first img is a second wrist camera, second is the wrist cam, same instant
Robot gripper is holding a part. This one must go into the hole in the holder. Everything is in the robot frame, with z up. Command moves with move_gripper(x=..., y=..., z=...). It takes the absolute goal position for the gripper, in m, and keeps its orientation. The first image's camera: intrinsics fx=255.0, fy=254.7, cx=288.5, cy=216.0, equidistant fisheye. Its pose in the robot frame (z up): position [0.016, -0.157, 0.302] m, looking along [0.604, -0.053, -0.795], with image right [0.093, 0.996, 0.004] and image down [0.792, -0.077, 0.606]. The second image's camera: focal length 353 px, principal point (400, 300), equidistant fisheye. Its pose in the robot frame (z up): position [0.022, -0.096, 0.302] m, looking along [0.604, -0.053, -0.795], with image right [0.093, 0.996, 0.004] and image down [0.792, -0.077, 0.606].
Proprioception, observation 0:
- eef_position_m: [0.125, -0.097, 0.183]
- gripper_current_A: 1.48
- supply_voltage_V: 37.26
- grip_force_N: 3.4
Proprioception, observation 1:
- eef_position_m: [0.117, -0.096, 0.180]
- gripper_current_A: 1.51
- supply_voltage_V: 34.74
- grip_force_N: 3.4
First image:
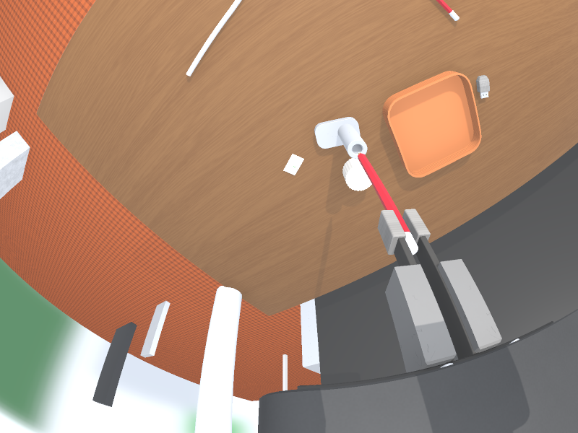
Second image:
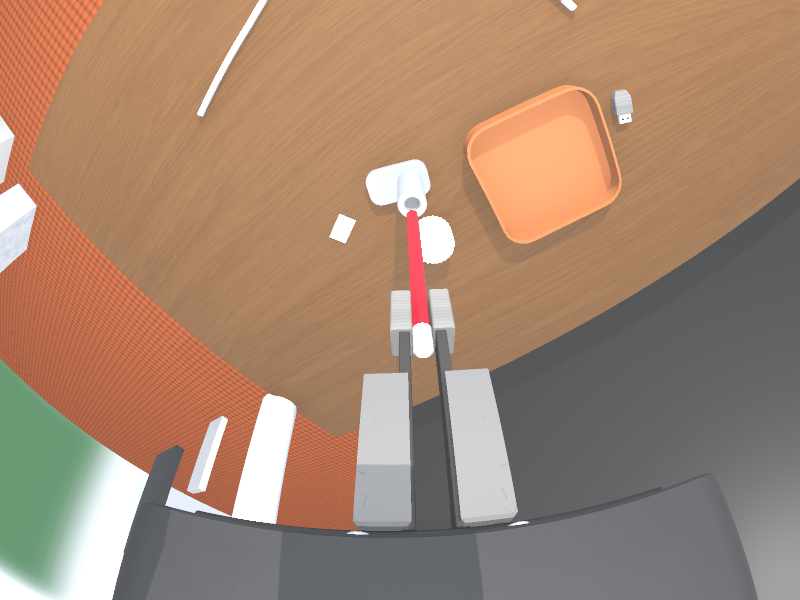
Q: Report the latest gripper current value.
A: 1.51 A

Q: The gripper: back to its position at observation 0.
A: move_gripper(x=0.125, y=-0.097, z=0.183)

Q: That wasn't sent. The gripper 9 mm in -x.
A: move_gripper(x=0.108, y=-0.096, z=0.180)
